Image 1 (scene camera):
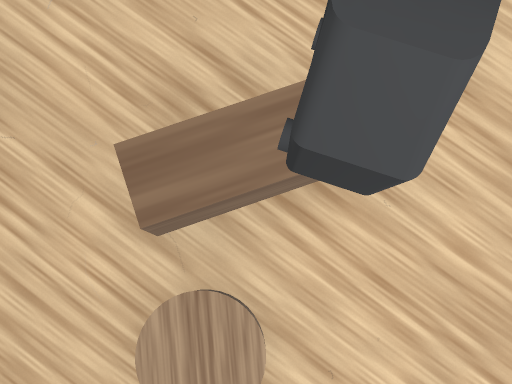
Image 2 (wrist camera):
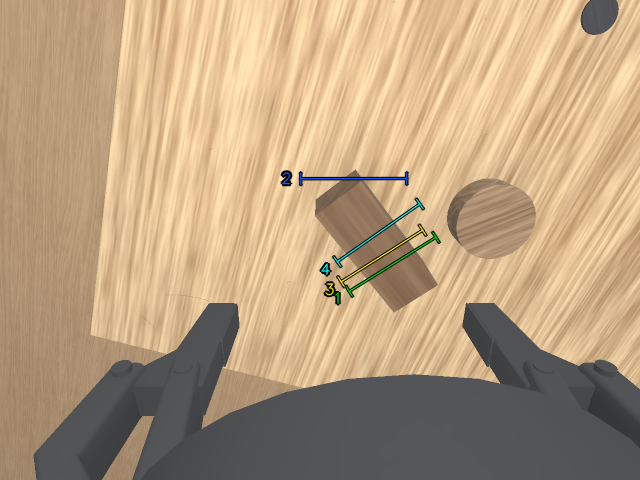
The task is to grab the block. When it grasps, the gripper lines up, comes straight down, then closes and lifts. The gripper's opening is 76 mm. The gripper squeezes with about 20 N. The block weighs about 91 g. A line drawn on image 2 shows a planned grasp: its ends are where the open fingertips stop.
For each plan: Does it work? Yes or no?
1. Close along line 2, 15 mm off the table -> No
